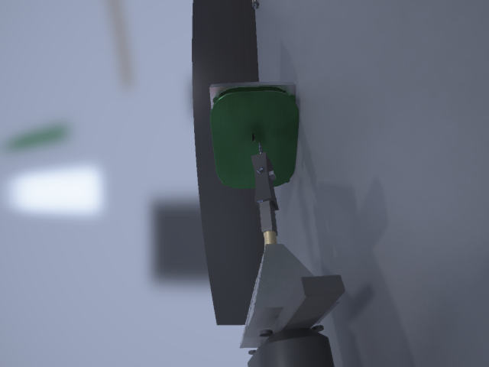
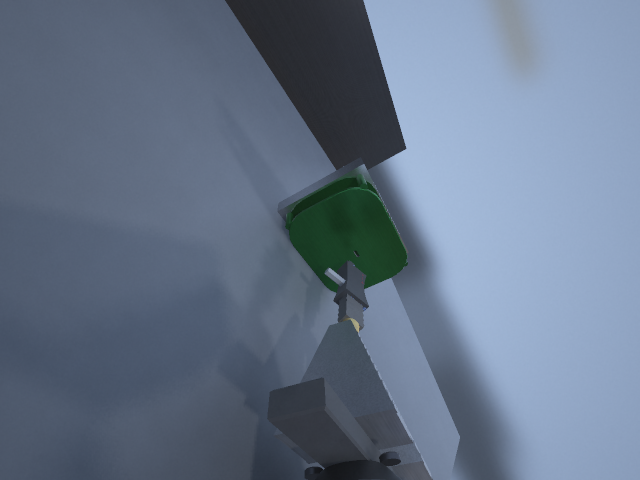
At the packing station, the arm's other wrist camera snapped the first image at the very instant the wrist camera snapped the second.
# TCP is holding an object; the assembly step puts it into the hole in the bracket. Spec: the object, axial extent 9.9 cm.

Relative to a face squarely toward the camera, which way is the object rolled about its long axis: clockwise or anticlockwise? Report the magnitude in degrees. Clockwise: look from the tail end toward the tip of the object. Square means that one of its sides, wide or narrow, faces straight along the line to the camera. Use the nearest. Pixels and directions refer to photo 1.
Can't tell exactly from this view: somewhere between 10.0° anticlockwise and 47.0° anticlockwise. I'd look again from closer, or from another side.
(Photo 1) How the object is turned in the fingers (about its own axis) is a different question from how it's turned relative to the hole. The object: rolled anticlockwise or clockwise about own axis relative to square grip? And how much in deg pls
Unclear from this view: probably between 1.0° anticlockwise and 37.0° anticlockwise. A closer look or another angle would help.
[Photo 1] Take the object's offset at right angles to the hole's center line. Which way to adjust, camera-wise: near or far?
Near.
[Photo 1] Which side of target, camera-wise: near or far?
Far.
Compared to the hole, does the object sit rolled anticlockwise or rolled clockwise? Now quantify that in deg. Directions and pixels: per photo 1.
Can't tell exactly from this view: probably between 12.0° anticlockwise and 49.0° anticlockwise. A closer look or another angle would help.
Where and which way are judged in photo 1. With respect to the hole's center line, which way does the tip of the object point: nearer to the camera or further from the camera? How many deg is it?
Nearer, 18.0°
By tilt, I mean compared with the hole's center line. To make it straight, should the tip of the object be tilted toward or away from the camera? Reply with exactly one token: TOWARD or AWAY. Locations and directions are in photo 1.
AWAY
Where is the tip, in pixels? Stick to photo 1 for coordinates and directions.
(260, 144)
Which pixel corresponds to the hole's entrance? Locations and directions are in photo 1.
(253, 137)
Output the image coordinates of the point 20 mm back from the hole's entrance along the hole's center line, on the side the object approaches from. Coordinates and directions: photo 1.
(255, 150)
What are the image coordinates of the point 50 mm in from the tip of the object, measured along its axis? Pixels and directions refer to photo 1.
(267, 204)
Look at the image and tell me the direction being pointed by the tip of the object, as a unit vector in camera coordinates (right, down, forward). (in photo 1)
[-0.05, -0.81, 0.59]
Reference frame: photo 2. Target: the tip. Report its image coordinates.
(351, 262)
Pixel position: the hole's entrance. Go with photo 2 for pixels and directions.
(356, 253)
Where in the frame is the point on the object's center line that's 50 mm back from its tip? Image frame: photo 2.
(351, 302)
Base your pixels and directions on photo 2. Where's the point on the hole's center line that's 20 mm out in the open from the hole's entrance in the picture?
(361, 273)
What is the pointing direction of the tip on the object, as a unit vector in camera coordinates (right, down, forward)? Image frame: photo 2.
[0.11, -0.34, 0.93]
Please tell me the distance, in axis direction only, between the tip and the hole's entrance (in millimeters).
8.3 mm
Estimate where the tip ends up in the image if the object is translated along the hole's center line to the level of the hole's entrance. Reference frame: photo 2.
(349, 255)
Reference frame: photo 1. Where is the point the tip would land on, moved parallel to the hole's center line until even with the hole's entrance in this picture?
(259, 139)
